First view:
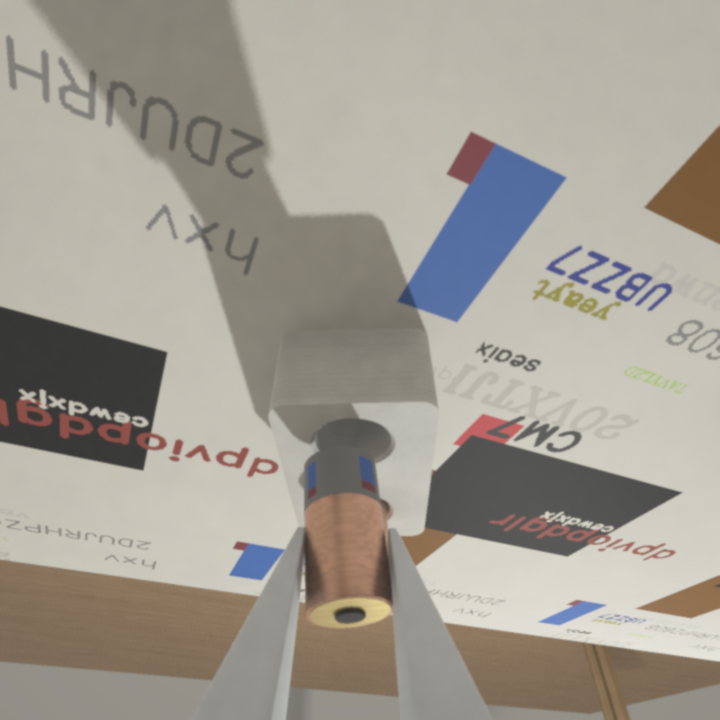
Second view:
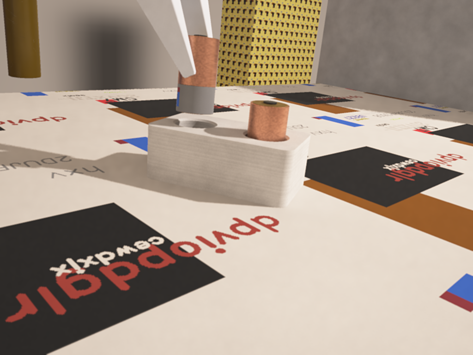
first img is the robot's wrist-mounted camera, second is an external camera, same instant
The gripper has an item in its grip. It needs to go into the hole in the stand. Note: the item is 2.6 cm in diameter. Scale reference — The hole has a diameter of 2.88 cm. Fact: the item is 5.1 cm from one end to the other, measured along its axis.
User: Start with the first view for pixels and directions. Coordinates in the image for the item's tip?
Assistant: (339, 466)

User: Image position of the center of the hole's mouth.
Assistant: (353, 444)

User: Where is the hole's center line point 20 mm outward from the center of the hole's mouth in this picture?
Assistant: (352, 492)

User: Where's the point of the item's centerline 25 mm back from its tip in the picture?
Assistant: (344, 531)

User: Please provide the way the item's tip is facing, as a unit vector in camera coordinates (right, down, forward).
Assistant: [-0.09, -0.69, 0.72]

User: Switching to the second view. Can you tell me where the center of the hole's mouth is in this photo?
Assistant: (195, 123)

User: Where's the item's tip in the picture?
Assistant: (194, 112)

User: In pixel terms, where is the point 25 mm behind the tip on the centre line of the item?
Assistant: (197, 75)

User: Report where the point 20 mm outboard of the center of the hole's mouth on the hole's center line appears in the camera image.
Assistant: (197, 94)

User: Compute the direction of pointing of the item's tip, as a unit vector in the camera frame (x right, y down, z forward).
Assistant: [-0.10, 0.97, 0.24]

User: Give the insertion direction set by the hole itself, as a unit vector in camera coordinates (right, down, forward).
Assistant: [-0.09, 0.94, 0.33]

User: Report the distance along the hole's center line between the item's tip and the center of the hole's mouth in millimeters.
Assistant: 8.6 mm

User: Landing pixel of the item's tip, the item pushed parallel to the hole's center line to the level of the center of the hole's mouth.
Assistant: (193, 124)

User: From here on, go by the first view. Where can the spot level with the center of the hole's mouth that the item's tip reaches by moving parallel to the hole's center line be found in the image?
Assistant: (340, 446)

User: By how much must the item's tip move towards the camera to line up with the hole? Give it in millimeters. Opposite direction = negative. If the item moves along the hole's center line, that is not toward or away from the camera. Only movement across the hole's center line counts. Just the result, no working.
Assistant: 1.6

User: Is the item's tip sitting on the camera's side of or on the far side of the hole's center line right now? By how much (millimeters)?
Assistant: 1.6 mm to the far side

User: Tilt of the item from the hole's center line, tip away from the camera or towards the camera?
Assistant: Away

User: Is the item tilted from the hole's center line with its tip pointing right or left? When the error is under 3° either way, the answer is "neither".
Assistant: Left

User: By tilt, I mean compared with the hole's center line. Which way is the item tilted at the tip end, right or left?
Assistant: Left
